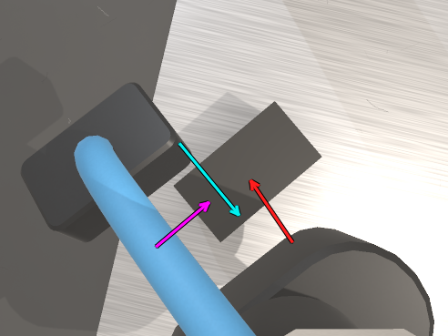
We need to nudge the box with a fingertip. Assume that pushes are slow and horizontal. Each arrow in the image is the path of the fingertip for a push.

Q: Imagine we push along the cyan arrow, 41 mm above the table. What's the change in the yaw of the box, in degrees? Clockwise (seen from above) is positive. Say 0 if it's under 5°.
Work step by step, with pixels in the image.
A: The push goes from [179, 143] to [238, 214].
In the image, it goes mostly down.
The center of mass is at [245, 172].
The push's line passes left of the center of mass.
Pushing down, left of the center of mass, turns it counterclockwise.
Answer: -44
